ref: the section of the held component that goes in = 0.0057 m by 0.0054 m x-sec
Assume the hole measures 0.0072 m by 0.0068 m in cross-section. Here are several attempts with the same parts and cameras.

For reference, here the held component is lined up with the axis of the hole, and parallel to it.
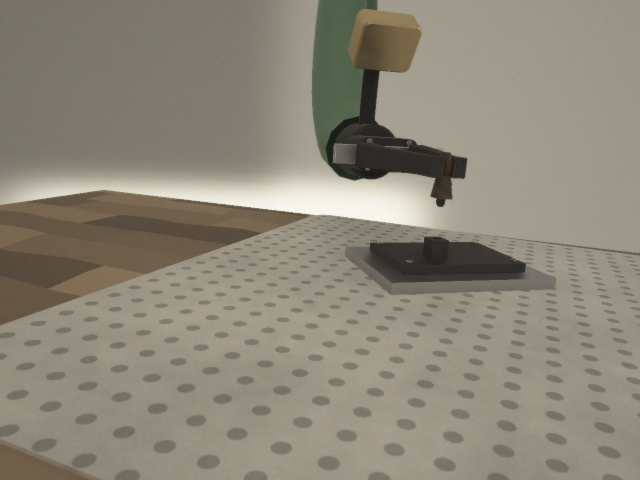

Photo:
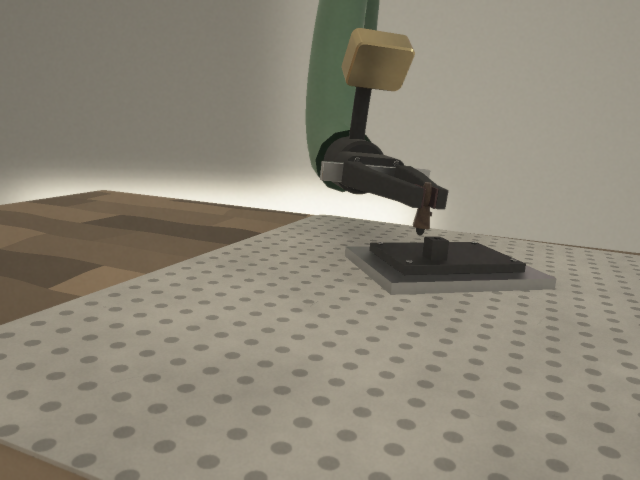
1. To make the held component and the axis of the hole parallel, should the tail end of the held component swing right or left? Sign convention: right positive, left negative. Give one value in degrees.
-3
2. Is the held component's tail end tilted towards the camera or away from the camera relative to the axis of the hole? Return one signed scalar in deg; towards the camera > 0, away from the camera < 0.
1
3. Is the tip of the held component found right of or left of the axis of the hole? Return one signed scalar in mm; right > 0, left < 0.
-11

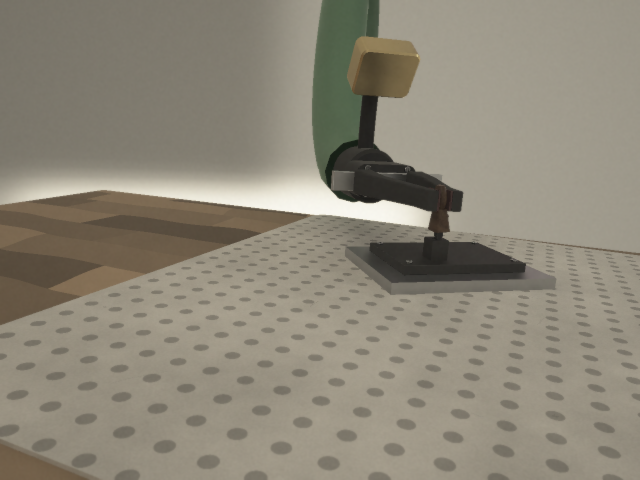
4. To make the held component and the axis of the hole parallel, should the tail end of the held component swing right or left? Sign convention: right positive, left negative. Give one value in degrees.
4
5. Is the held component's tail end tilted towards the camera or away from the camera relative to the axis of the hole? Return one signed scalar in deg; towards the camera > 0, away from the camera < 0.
2
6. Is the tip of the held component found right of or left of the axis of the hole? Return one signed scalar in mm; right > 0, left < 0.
1

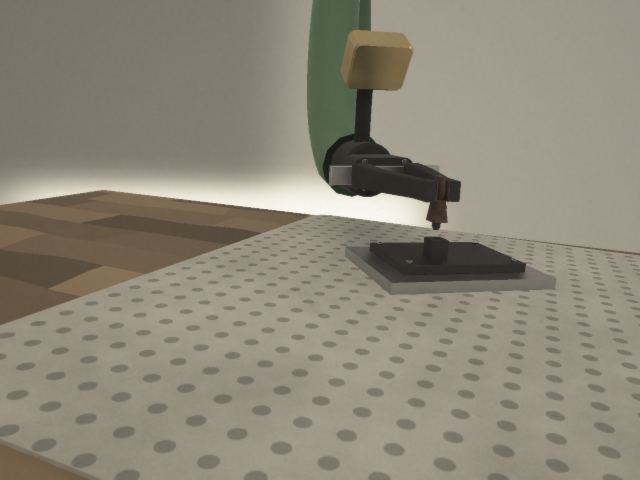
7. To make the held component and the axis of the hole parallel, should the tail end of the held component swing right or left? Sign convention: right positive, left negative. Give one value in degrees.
2
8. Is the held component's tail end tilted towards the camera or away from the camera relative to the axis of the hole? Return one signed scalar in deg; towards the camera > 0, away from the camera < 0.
1
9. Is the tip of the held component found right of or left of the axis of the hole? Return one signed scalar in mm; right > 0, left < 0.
-1

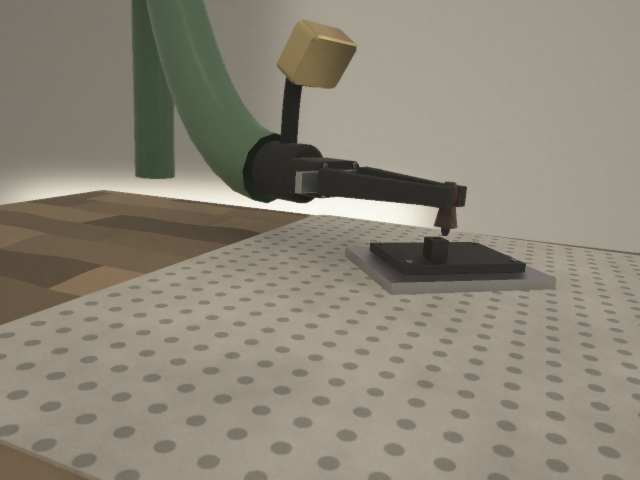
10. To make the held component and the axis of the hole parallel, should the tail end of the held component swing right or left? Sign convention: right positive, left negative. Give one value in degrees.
0
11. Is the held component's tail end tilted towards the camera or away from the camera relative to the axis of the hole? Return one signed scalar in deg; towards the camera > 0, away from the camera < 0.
-1
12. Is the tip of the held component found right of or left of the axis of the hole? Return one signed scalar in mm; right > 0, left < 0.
5

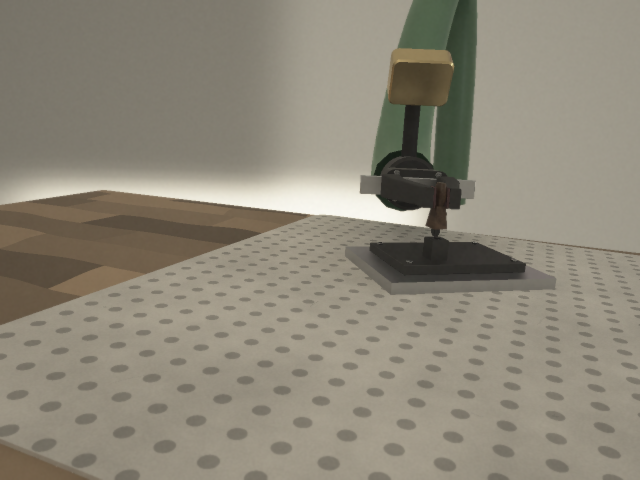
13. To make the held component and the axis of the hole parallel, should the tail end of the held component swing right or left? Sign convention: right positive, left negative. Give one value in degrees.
-1
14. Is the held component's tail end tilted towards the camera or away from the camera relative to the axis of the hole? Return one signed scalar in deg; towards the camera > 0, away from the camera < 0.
-1
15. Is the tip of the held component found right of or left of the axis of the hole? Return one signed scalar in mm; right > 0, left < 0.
-1

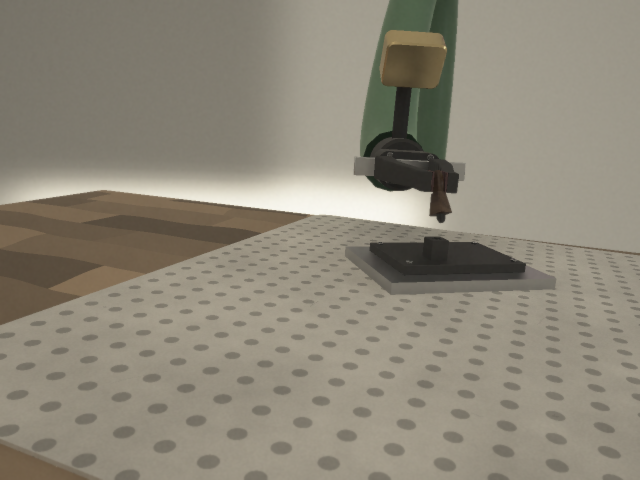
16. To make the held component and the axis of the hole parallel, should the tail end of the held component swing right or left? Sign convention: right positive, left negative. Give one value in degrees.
12
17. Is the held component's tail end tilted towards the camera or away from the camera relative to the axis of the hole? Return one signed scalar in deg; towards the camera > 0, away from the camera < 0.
-21
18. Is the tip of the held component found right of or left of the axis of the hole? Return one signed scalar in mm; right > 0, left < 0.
2

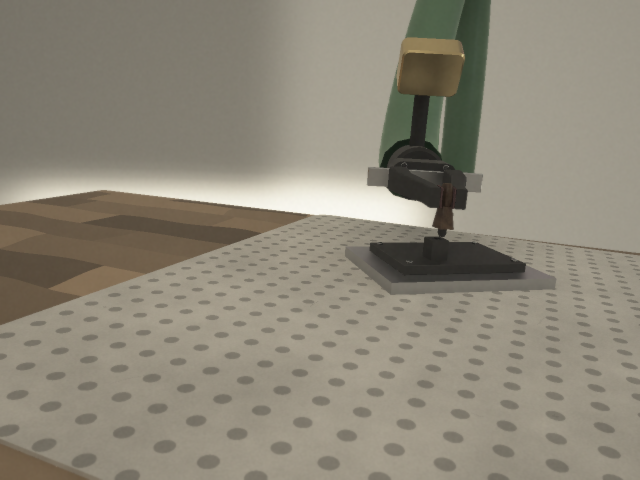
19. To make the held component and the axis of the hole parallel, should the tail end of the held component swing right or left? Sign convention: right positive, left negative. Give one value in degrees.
0
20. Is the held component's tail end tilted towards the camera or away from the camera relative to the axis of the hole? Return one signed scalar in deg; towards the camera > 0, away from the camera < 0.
-2
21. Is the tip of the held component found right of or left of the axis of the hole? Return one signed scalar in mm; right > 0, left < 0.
3
